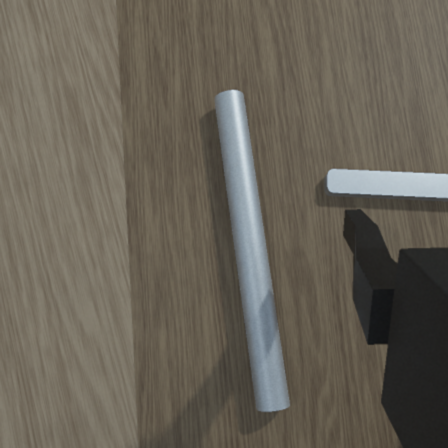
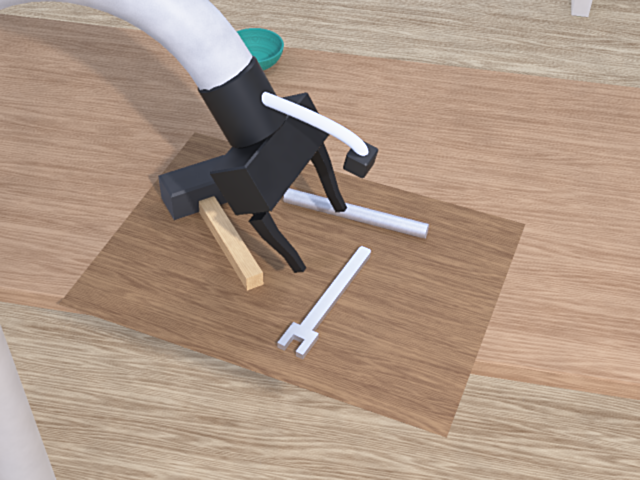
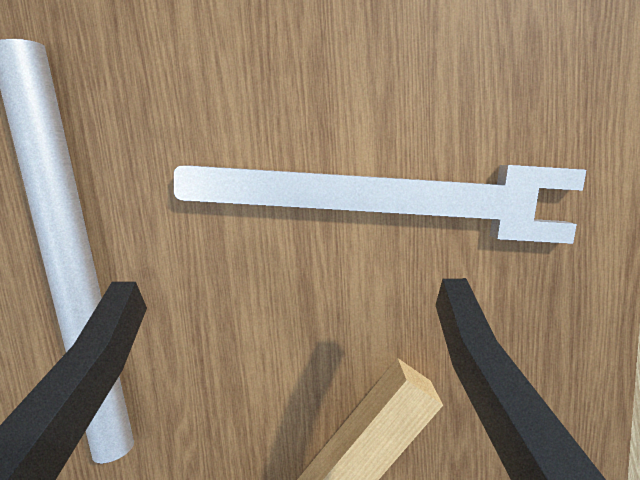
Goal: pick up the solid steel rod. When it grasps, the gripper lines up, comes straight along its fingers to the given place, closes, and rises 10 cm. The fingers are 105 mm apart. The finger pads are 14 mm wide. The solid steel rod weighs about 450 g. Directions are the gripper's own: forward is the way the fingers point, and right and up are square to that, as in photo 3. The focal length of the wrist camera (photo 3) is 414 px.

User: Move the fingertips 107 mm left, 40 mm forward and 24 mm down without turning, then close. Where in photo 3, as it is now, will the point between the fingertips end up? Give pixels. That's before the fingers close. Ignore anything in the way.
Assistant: [65, 265]

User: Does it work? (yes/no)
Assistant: yes

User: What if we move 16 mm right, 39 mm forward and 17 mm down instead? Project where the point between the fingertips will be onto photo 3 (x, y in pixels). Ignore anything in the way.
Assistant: [331, 254]

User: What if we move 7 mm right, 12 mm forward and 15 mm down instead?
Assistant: [310, 297]
